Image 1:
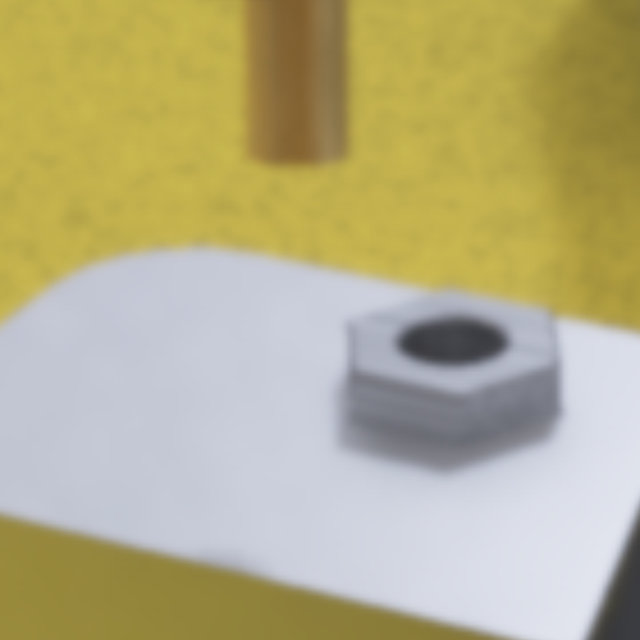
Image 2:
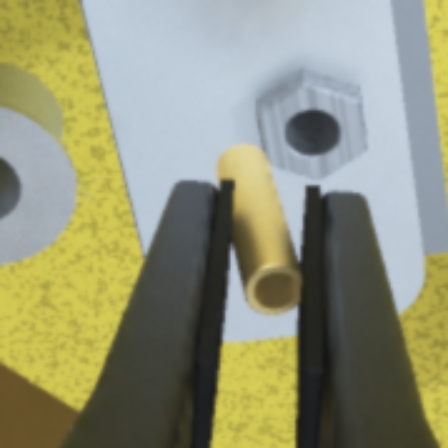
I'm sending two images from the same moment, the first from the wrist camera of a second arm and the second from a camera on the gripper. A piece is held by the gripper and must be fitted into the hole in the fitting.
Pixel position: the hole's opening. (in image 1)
[453, 340]

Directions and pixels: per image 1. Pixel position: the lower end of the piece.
[297, 153]

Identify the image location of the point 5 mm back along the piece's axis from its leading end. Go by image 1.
[297, 73]

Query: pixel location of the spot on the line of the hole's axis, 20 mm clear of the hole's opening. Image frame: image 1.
[448, 46]

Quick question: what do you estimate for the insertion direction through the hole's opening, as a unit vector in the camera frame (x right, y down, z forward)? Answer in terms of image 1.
[0.00, 0.90, 0.43]

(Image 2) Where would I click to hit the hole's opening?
[312, 134]

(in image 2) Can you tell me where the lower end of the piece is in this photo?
[242, 168]

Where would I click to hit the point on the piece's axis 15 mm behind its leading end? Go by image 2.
[260, 237]

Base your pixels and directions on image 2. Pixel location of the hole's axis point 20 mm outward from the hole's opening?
[317, 229]

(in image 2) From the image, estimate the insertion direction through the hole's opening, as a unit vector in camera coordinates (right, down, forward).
[0.05, -0.53, 0.85]

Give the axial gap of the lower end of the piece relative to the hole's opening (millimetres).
15 mm

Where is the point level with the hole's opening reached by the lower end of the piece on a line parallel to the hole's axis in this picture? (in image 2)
[243, 100]

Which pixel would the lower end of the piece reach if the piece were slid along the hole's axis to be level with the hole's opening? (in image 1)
[305, 372]

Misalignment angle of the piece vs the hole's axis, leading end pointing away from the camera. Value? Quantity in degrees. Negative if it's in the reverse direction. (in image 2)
4

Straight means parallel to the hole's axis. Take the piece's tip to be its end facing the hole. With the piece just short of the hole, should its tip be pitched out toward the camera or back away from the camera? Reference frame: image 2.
Out toward the camera

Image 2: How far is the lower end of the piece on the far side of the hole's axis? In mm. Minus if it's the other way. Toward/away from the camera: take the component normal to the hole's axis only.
-5

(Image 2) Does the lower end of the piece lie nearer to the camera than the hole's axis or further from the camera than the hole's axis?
Nearer

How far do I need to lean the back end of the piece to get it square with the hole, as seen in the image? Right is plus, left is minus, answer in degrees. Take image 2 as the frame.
-8°

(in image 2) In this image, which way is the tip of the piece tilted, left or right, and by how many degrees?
Left, 8 degrees

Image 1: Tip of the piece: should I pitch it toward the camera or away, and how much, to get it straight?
Away, 9°

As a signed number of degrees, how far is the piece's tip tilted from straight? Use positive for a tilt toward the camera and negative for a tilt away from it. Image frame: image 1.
+9°
